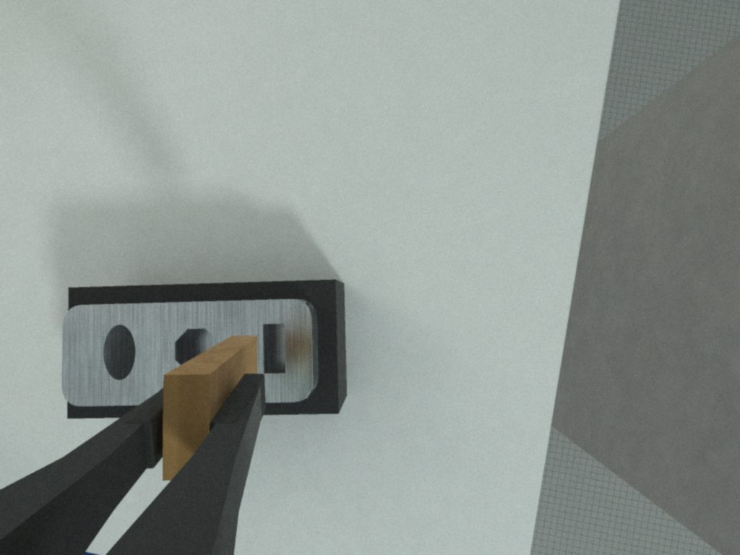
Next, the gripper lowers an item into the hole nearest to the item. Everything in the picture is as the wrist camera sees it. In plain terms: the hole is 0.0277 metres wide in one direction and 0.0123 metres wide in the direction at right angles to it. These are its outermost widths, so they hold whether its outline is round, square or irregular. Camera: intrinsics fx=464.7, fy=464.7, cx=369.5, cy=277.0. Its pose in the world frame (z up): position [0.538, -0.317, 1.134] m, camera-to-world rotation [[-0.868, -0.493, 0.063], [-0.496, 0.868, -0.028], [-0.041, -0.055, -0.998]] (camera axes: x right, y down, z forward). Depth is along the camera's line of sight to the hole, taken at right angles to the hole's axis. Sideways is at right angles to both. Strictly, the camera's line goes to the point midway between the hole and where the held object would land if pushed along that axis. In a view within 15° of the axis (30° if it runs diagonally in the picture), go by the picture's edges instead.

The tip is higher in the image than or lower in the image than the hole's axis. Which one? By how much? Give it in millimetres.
1.8 mm lower
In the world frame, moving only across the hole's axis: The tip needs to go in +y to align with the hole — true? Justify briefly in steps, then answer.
Move down in the image ≈ -1.8 mm, along [-0.79, 0.61, 0.00]
Move away from the camera ≈ -4.4 mm, along [0.61, 0.79, 0.00]
y: -1.8 × 0.61 + -4.4 × 0.79 = -4.6 mm
Answer: No
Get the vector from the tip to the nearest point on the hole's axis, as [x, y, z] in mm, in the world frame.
[-1.3, -4.6, 0.0]
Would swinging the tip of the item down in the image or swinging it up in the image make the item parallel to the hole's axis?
Down
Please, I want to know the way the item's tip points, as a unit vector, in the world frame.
[0.15, 0.05, -0.99]
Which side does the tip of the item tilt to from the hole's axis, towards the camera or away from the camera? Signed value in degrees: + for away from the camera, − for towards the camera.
8
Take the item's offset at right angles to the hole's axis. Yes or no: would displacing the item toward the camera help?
Yes
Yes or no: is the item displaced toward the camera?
No
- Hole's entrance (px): (274, 348)
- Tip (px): (244, 364)
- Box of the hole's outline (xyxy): [262, 323, 285, 373]
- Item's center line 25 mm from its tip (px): (235, 374)
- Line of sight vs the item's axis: 12°
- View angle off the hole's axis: 15°
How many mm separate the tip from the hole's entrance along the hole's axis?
Hard to tell when looking along the axis: roughly 19 to 47 mm. A side view would settle it.
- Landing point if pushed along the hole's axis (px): (268, 354)
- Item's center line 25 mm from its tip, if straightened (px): (225, 372)
